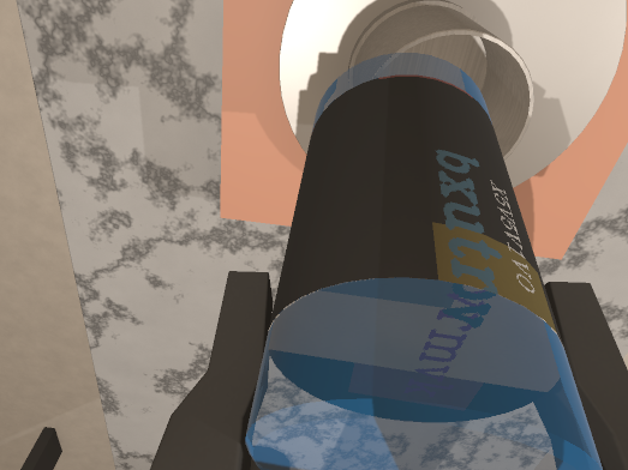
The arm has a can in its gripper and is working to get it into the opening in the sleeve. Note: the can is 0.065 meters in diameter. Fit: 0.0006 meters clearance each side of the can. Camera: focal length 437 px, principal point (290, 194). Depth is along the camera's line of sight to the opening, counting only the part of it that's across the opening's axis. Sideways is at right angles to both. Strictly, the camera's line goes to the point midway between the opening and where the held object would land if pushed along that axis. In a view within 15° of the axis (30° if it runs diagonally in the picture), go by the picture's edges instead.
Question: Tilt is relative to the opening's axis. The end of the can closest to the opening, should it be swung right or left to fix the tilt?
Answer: It should be swung left.

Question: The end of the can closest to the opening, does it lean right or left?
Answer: It leans right.

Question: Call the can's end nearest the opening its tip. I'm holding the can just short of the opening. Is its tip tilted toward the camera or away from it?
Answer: Toward the camera.

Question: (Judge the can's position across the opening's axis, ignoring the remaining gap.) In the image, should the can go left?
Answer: No
